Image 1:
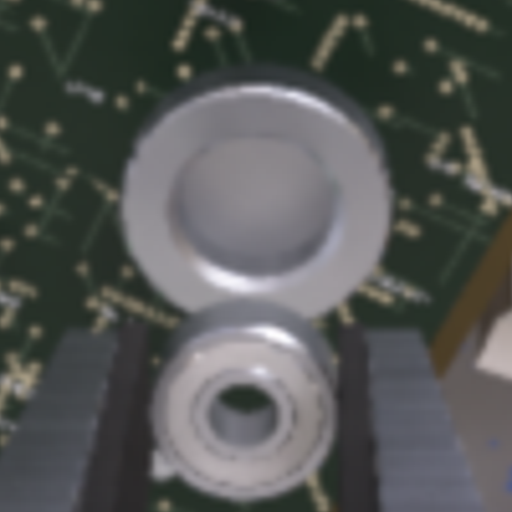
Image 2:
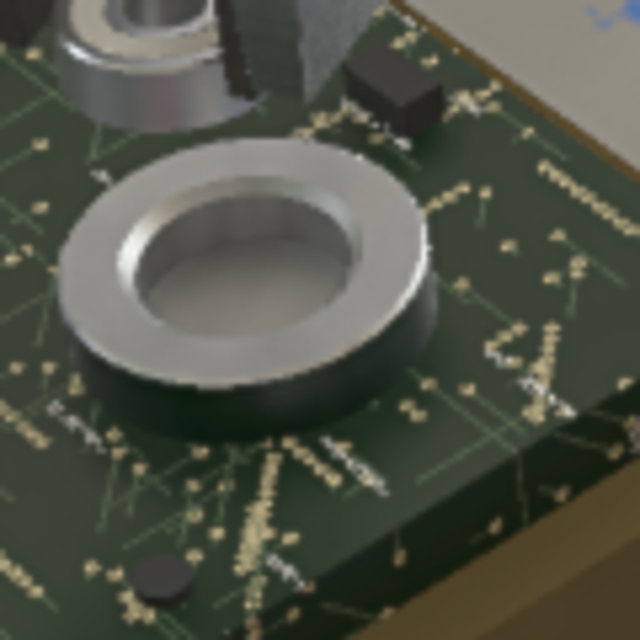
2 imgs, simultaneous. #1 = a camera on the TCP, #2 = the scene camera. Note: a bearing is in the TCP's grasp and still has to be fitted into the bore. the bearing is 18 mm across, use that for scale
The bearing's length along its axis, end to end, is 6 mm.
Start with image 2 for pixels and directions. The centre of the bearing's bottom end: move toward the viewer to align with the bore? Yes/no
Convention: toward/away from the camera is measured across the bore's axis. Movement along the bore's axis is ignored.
No

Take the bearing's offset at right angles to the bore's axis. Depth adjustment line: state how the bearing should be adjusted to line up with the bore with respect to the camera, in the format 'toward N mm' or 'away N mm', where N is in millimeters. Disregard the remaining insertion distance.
away 4.2 mm

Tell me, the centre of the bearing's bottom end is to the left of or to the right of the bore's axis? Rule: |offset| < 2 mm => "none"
Left
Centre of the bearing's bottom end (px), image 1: (246, 382)
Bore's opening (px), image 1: (256, 213)
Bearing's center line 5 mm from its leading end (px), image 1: (244, 410)
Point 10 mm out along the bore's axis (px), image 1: (252, 261)
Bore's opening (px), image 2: (241, 255)
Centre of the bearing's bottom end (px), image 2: (171, 68)
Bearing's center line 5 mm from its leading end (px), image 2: (165, 15)
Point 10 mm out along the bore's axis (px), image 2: (224, 162)
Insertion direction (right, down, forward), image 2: [0.09, 0.69, 0.72]
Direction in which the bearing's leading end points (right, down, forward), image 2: [0.05, 0.75, 0.66]
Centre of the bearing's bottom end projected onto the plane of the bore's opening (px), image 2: (212, 294)
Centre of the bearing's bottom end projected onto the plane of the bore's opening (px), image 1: (256, 252)

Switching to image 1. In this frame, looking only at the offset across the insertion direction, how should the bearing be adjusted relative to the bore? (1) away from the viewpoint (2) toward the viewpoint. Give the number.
2

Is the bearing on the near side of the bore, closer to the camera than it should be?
No
